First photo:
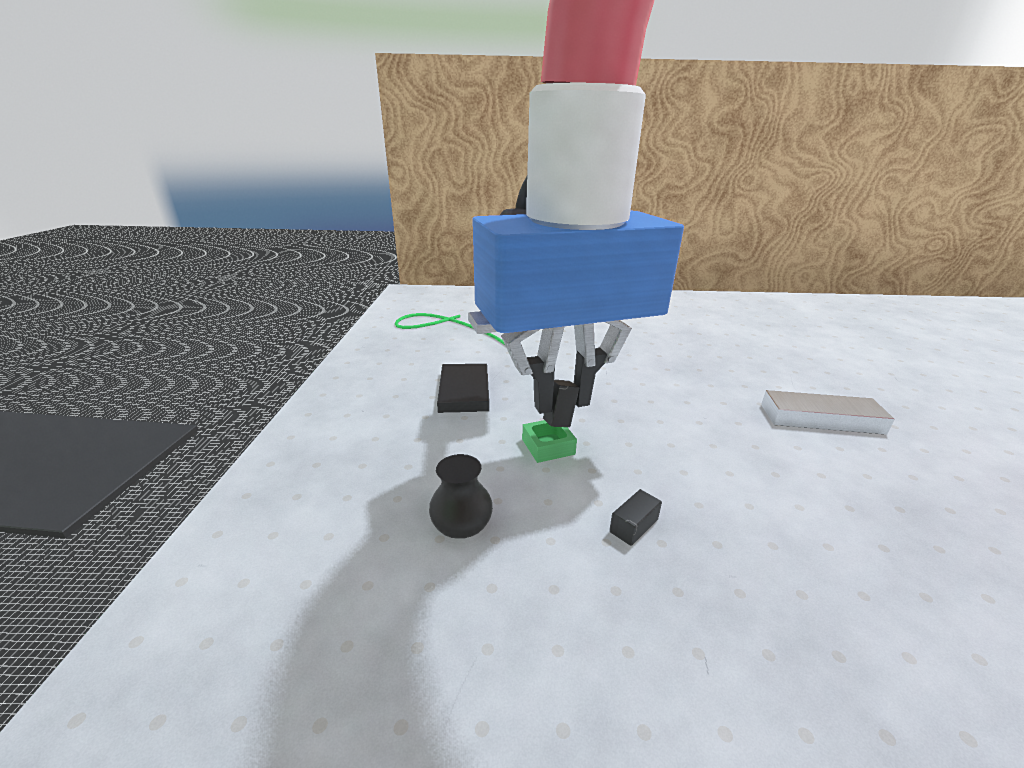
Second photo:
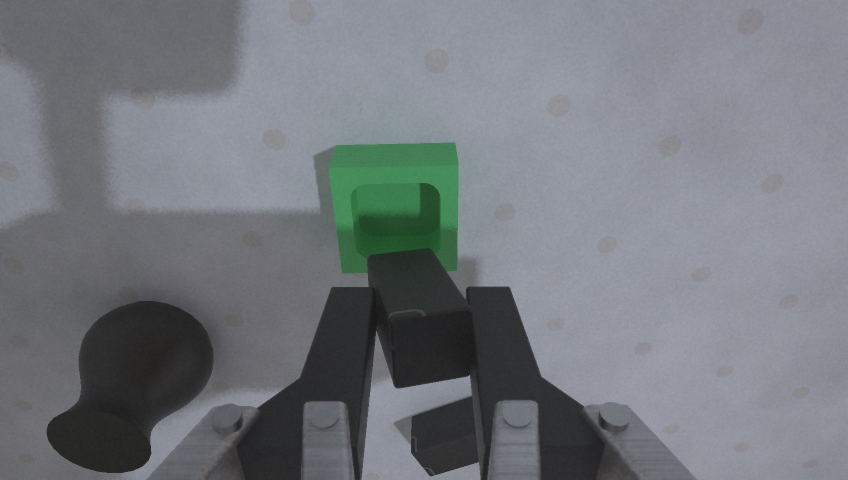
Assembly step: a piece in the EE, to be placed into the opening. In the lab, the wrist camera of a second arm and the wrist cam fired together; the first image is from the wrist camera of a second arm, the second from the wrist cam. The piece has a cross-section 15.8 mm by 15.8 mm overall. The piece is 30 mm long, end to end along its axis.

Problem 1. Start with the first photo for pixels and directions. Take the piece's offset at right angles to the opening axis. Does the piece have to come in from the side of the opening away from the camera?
No

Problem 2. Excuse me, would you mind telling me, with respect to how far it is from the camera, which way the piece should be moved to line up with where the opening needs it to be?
Farther from the camera

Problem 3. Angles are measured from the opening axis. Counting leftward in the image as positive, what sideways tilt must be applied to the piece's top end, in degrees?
8°

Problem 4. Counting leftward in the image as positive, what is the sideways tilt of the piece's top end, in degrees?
-8°

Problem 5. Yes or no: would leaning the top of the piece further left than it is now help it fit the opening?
yes

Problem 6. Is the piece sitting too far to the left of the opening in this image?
No

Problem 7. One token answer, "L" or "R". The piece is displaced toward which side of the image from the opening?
R

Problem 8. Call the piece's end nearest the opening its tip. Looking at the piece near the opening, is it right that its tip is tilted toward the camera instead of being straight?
Yes

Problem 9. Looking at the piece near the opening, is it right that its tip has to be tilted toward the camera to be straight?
No
